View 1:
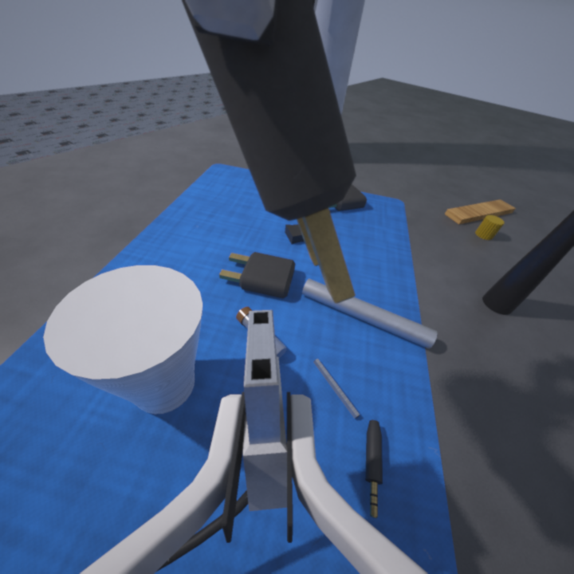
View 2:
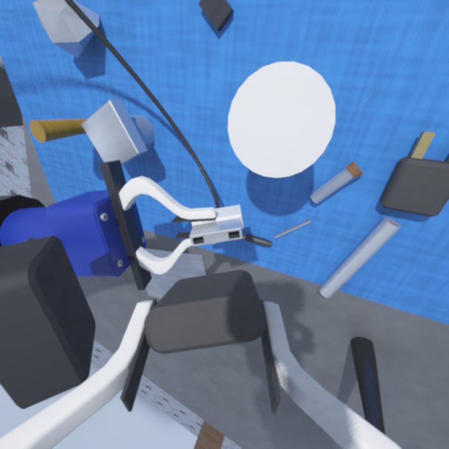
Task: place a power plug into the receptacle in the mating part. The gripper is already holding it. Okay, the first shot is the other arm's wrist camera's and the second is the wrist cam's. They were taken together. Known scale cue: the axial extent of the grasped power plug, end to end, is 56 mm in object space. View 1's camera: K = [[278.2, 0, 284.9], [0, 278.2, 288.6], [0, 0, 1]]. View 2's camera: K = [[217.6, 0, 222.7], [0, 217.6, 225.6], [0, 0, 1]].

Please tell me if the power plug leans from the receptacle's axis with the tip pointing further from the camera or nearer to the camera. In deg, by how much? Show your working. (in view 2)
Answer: If it were straight, the power plug would be seen about 36° from end-on
It's seen about 16° from end-on
Its rear end leans 36 - 16 = 20° nearer to the camera, so its tip points further from the camera
Answer: further, 20°
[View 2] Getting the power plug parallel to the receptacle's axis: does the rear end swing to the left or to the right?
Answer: right
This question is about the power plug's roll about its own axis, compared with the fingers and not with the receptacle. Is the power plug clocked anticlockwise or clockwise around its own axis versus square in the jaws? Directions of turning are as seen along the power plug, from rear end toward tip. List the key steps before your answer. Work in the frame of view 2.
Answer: Across its tip, its midline runs from (191, 282) to (241, 274)
Square in the fingers, that would run from (190, 278) to (241, 279)
So it's rolled about 10° anticlockwise
Answer: anticlockwise
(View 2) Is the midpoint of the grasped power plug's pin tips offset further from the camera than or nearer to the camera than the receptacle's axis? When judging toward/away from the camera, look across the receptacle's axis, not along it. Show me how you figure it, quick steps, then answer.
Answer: View 2: tip at (216, 278), receptacle at (216, 237)
View 1: tip at (329, 275), receptacle at (261, 339)
Let g be the gap along the axis, d the offset away from view 2's camera, and s the offset to the right in view 2
s ≈ 2.3 mm
In view 2 it looks 22.5 mm out along the axis: 0.42 g + 0.91 d - 0.02 s = 22.5
In view 1 it looks 13.4 mm out along the axis: 0.81 g - 0.18 d + 0.55 s = 13.4
Solving: g = 18.6 mm, d = 16.2 mm
Answer: further
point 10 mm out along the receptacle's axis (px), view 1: (259, 305)
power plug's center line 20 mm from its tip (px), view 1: (299, 188)
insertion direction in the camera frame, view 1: [0.01, 0.90, 0.43]
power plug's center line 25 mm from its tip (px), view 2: (212, 293)
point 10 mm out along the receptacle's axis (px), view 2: (215, 245)
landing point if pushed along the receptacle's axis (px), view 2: (217, 261)
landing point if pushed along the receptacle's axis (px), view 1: (324, 341)
